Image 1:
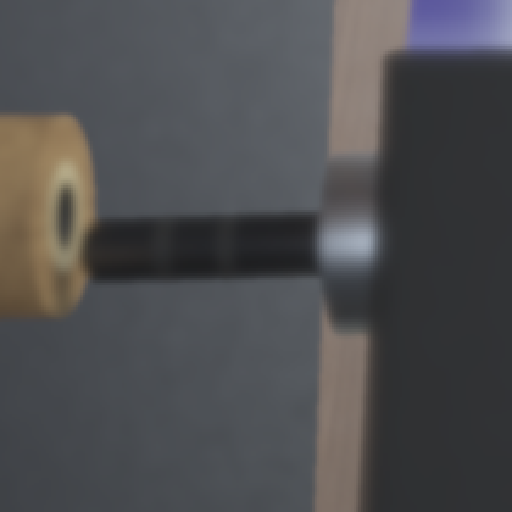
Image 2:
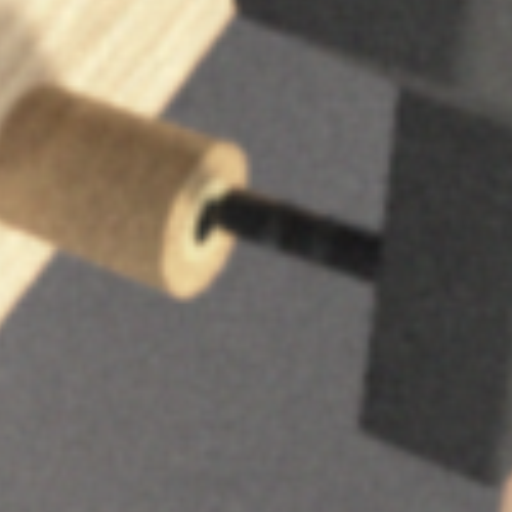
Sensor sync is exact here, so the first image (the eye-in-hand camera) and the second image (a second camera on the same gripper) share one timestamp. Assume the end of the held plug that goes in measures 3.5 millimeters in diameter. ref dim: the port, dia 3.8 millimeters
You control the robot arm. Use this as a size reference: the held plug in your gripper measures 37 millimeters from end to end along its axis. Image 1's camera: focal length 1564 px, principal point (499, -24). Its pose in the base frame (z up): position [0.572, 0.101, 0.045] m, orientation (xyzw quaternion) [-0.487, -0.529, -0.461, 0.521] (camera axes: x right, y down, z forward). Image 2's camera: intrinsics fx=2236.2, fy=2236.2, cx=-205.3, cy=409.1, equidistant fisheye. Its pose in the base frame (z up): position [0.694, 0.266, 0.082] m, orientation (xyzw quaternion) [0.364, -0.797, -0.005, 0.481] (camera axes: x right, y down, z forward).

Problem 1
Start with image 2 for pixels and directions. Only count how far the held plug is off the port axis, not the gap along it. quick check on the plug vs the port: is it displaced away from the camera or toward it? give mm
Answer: toward the camera, 1.5 mm
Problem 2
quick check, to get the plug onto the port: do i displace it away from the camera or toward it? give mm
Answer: away from the camera, 1.5 mm
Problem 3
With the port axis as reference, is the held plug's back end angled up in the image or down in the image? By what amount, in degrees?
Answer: 1.9 deg up
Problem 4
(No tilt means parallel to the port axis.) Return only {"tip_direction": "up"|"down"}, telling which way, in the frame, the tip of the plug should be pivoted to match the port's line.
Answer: {"tip_direction": "up"}
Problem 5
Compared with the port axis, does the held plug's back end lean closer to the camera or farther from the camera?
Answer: Farther
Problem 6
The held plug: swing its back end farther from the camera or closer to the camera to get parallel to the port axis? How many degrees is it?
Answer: 2.6 deg closer
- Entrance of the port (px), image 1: (64, 215)
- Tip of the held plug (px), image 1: (87, 251)
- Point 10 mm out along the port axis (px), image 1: (244, 213)
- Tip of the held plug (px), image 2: (221, 206)
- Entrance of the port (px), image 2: (206, 220)
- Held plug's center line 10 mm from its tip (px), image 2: (352, 250)
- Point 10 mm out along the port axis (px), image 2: (332, 268)
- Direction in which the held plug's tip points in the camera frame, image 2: [-0.80, -0.33, 0.50]
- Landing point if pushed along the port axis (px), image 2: (204, 200)
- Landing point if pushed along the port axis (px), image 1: (62, 251)
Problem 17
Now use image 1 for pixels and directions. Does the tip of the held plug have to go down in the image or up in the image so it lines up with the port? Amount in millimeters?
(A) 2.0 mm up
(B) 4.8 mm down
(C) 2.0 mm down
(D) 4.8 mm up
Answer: A
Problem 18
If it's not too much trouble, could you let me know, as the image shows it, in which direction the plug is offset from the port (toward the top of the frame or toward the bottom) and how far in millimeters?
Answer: Toward the bottom of the frame, 2.0 mm
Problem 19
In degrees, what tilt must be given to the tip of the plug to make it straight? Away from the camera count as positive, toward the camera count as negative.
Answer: -3.1°
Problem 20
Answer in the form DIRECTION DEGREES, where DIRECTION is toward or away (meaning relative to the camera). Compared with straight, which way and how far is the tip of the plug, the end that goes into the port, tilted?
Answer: away 3.1
